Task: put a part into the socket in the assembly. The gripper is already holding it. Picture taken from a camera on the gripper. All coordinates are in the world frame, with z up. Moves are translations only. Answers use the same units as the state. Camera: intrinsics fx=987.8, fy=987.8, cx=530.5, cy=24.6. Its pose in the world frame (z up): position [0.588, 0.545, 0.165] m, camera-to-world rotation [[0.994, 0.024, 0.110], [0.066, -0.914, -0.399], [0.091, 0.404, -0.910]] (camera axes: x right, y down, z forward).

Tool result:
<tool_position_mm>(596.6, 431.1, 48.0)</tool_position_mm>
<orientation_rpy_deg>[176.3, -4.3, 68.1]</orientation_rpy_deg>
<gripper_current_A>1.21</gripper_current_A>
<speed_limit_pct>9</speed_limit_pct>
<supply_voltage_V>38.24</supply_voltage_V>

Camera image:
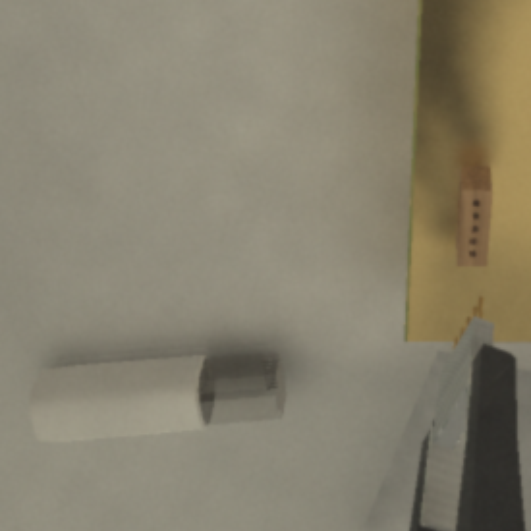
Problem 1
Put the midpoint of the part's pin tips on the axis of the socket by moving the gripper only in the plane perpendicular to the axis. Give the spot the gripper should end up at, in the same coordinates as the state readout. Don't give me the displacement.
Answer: (597.1, 445.8, 48.0)
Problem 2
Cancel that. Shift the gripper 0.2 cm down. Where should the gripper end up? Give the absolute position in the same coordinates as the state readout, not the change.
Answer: (596.6, 431.1, 46.0)
